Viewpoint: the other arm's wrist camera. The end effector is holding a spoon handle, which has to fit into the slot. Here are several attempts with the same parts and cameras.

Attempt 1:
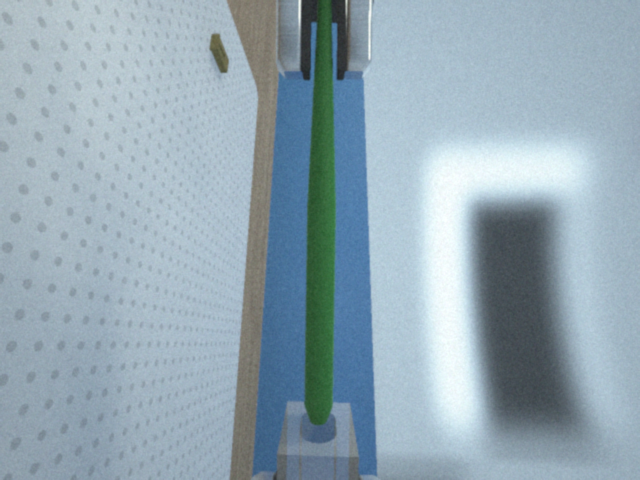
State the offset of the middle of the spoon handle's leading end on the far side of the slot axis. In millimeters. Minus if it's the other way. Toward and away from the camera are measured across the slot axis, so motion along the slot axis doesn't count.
0

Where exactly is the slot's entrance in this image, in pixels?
(318, 425)

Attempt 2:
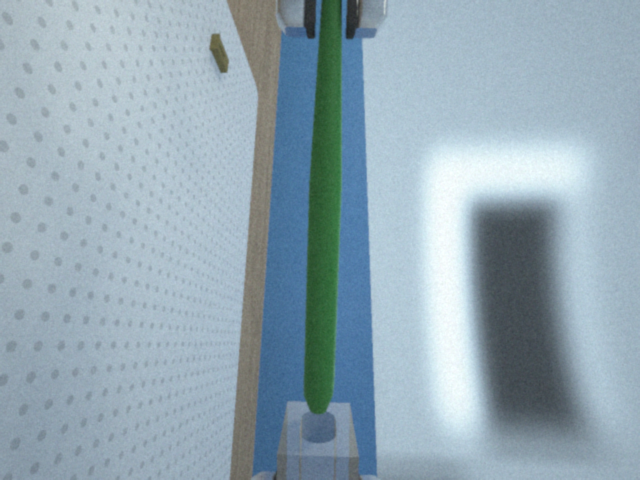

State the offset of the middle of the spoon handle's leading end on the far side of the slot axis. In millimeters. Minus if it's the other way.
-3

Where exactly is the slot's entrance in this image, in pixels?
(318, 425)

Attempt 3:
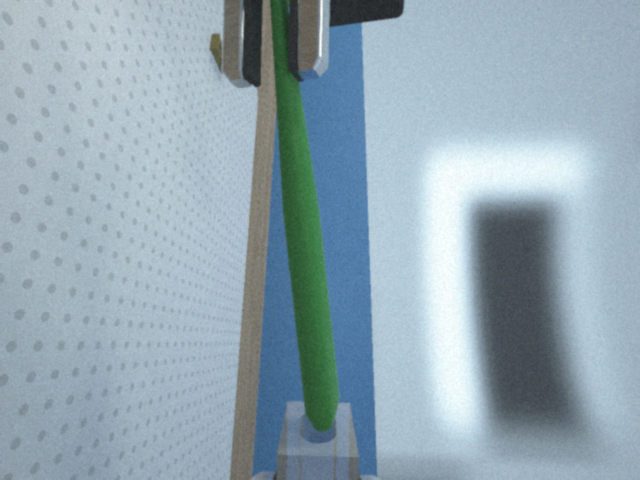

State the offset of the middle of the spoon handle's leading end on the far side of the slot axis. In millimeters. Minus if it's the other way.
-1

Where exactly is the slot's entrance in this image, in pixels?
(318, 425)

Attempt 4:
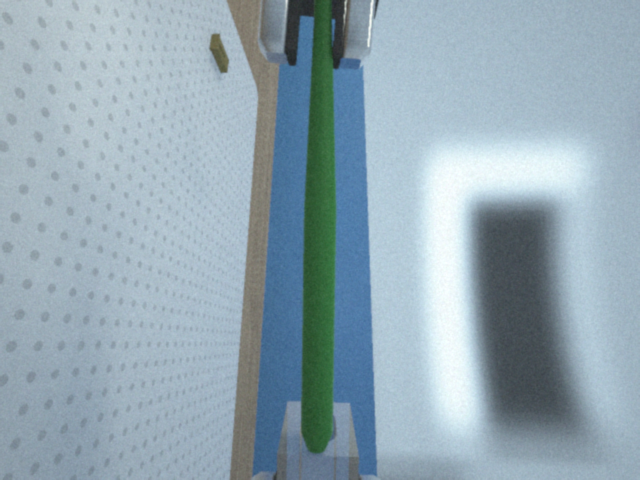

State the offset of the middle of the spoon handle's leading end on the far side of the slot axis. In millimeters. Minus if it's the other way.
-8

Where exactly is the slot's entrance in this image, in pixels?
(318, 425)

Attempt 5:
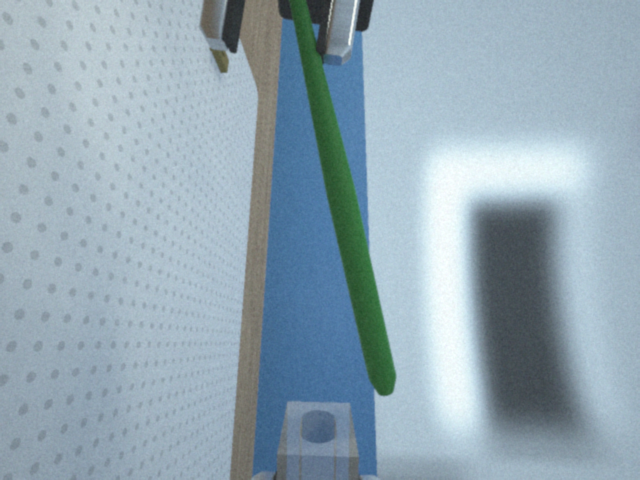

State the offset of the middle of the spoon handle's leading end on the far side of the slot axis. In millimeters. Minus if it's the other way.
5

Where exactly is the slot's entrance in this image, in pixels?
(318, 425)

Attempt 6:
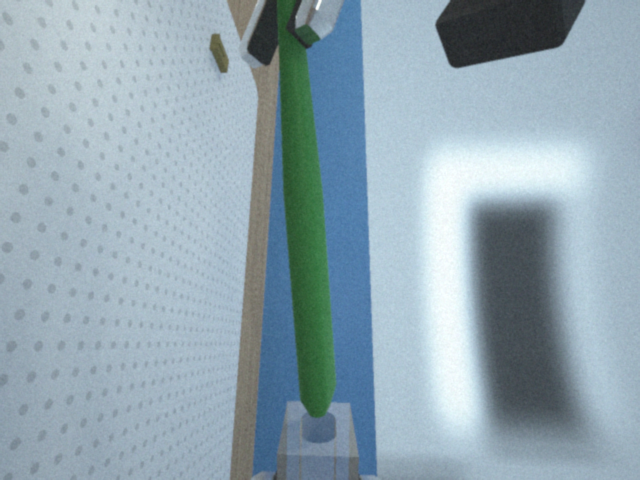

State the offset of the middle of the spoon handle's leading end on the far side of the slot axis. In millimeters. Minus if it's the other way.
-2

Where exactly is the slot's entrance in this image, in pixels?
(318, 425)

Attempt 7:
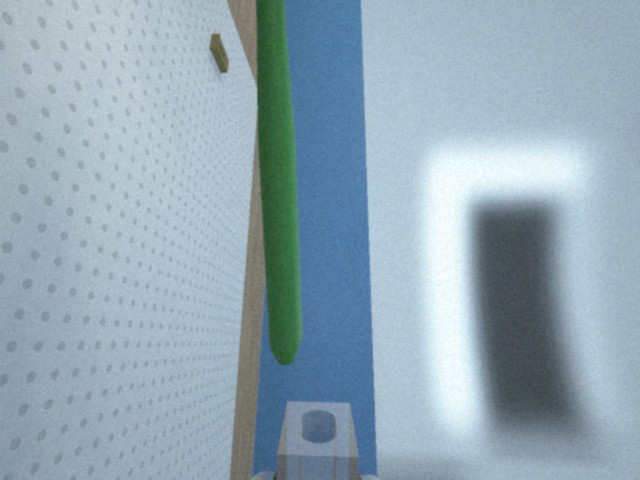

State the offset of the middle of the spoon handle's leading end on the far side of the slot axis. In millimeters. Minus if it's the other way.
0

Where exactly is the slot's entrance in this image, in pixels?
(318, 425)

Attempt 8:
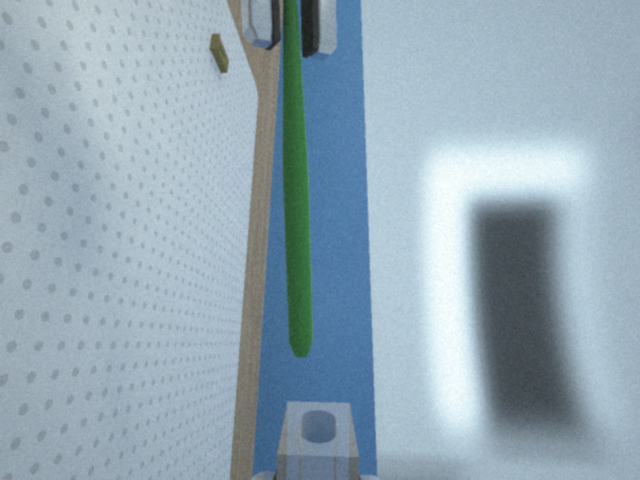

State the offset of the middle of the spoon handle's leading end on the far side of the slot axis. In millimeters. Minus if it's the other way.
14

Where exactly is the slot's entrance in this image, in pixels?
(318, 425)
